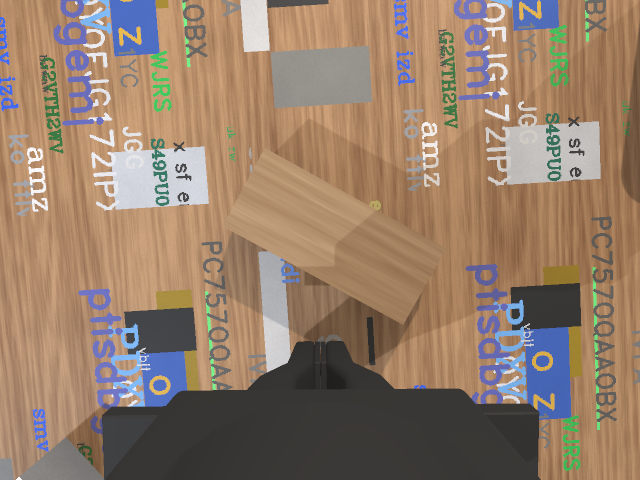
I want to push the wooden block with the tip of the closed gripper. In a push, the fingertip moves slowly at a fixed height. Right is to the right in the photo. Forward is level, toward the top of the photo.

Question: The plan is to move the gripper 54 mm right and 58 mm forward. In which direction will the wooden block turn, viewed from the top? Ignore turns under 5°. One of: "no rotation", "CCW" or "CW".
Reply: CCW

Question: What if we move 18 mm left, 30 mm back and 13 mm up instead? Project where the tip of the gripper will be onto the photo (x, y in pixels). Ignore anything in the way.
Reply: (278, 446)

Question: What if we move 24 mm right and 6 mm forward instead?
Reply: (374, 350)
